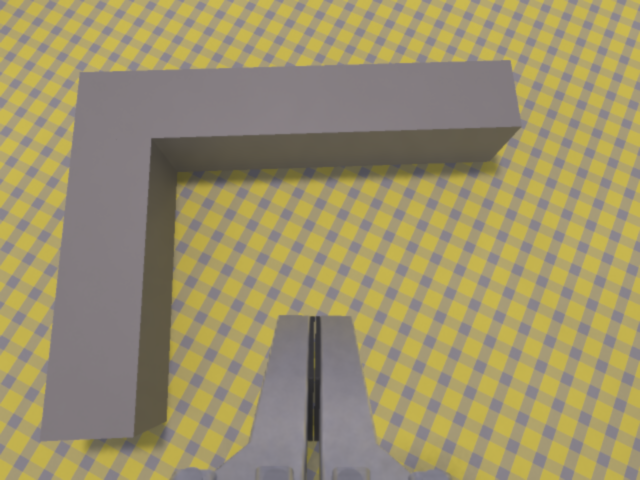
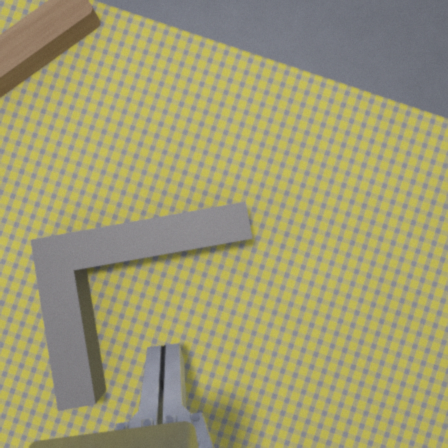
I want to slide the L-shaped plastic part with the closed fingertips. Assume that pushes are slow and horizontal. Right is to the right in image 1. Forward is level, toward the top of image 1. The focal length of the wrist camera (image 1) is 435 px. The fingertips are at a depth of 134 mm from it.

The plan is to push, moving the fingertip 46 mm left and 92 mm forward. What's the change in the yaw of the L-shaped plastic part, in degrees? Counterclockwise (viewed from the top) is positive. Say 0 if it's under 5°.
0

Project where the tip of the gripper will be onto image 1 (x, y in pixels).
(186, 82)

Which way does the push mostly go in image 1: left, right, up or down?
up

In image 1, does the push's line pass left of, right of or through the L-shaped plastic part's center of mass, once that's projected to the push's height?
Through it

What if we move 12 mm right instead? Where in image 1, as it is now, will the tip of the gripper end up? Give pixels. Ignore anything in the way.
(353, 344)
